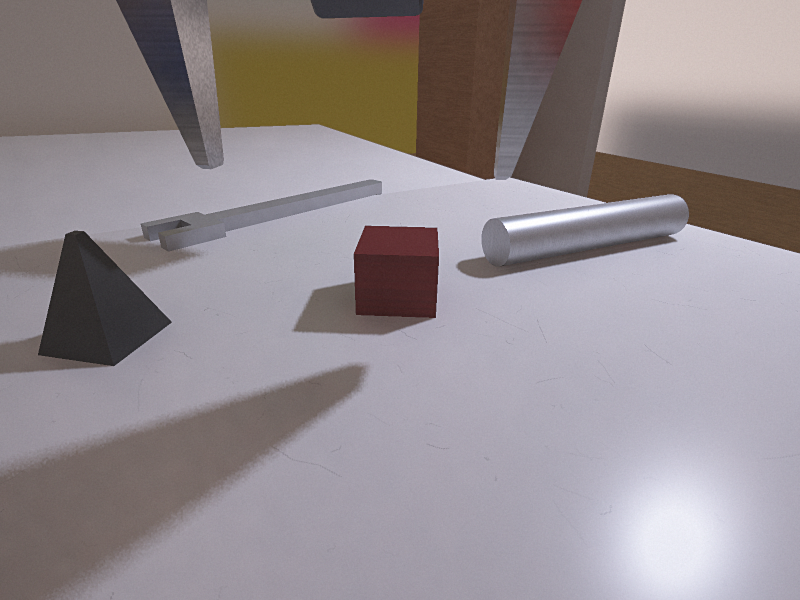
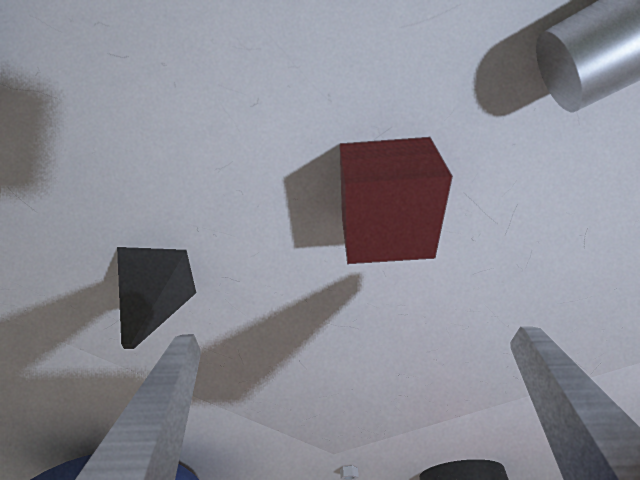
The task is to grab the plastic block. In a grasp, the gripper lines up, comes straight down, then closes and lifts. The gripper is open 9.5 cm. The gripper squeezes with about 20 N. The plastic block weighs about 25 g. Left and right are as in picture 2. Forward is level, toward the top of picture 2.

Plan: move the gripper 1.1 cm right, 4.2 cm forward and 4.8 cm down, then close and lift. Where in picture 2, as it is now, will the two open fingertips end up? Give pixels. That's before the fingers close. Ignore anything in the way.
(235, 134) and (530, 130)

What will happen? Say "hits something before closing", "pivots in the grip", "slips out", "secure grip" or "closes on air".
slips out

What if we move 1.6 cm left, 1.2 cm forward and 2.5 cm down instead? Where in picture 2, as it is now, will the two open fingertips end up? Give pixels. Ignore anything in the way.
(155, 255) and (447, 249)

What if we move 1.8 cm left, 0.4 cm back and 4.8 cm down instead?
(182, 243) and (417, 239)
